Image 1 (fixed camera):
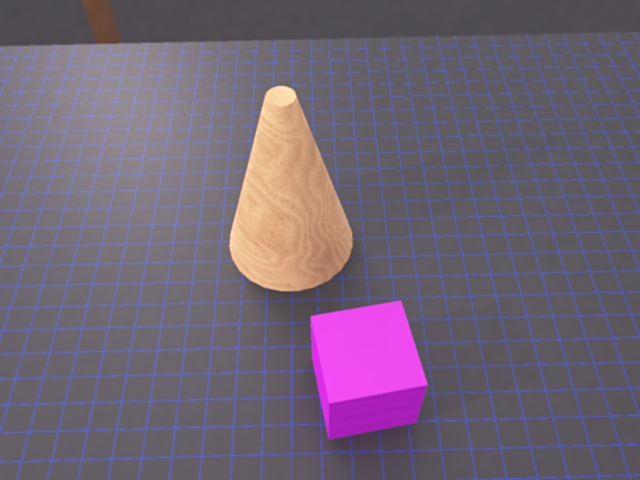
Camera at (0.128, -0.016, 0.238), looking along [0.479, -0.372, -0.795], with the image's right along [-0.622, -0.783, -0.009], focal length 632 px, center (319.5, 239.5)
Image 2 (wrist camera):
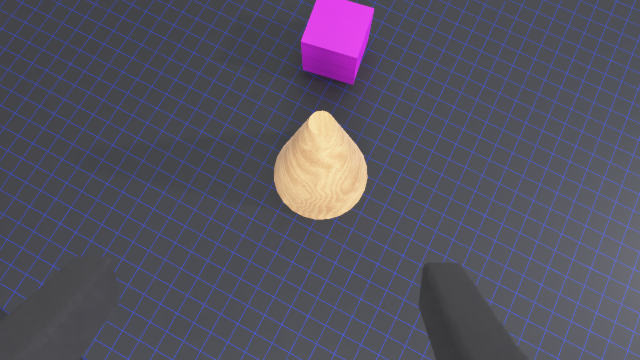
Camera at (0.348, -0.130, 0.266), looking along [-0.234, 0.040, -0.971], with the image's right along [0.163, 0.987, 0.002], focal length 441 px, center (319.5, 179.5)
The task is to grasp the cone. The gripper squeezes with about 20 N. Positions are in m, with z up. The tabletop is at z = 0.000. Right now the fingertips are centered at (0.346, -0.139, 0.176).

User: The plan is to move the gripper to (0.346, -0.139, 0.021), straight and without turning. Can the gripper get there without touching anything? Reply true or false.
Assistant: true

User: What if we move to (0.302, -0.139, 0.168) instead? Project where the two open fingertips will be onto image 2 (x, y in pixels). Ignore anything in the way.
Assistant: (121, 96) and (373, 100)

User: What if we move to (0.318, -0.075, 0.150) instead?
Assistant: (388, 140) and (605, 143)
